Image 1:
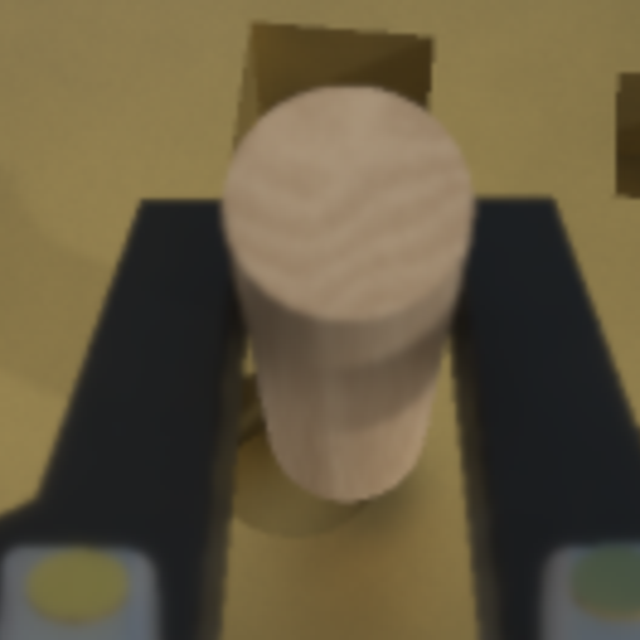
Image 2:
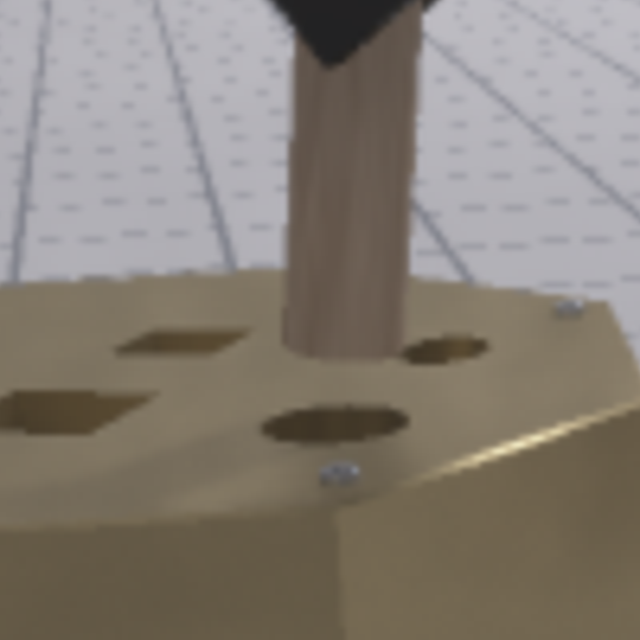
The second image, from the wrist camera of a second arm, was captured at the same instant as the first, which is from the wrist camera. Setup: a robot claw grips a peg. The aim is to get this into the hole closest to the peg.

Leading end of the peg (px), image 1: (347, 423)
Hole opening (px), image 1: (294, 449)
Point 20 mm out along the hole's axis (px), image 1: (286, 374)
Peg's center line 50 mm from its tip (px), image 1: (348, 246)
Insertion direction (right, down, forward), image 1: [0.00, 0.54, 0.84]
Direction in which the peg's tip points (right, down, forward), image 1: [0.00, 0.44, 0.90]
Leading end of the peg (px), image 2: (343, 346)
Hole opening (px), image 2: (334, 423)
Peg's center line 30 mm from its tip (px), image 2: (356, 73)
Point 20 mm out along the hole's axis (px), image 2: (323, 243)
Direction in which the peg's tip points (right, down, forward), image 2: [-0.05, 0.95, 0.31]
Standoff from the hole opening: 8 mm
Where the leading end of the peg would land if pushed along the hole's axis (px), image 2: (347, 412)
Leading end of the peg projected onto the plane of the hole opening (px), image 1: (347, 450)
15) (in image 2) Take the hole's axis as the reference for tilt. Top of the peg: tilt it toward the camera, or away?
Away
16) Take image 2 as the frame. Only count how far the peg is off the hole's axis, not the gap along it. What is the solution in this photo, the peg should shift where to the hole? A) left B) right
A
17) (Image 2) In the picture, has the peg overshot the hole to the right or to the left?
It has overshot to the right.
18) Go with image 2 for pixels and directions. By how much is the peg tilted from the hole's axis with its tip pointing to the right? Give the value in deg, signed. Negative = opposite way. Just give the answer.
-6
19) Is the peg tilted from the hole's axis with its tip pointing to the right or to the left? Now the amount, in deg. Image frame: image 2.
Left, 6°
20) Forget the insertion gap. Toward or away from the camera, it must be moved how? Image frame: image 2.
Toward the camera
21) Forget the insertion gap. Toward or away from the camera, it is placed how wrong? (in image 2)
Too far away from the camera
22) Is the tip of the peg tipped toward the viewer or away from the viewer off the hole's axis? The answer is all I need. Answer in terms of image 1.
Away
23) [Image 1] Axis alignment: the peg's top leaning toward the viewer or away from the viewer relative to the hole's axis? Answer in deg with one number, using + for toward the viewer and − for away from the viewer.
6
